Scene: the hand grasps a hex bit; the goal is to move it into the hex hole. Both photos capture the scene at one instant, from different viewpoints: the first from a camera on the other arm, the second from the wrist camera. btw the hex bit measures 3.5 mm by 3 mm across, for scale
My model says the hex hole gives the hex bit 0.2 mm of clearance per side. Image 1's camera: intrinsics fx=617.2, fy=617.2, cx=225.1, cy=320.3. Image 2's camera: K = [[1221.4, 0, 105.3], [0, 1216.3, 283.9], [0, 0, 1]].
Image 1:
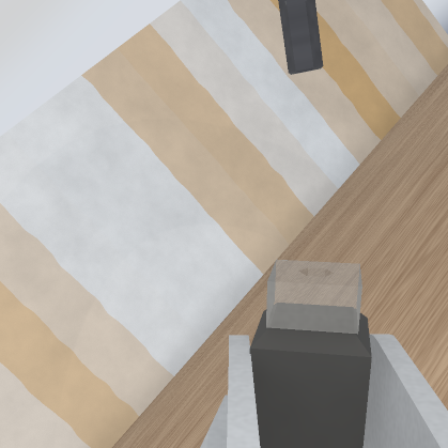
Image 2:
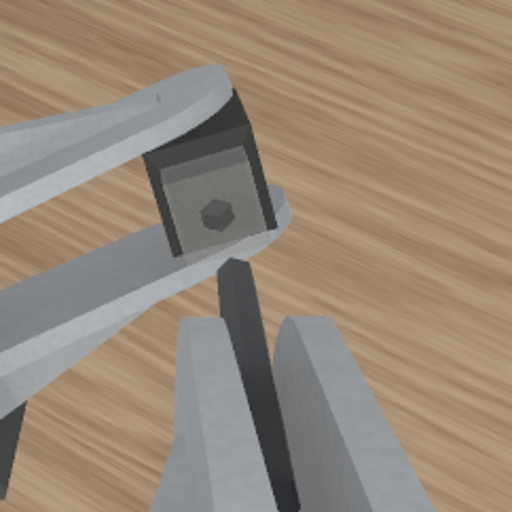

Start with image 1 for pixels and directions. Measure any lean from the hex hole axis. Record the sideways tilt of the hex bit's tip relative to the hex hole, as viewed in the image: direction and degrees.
Right, 11°

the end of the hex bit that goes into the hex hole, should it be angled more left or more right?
left

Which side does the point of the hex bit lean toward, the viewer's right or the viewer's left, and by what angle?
The viewer's right, 11°

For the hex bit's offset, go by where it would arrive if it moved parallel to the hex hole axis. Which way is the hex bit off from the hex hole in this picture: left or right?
left

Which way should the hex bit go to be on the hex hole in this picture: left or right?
right
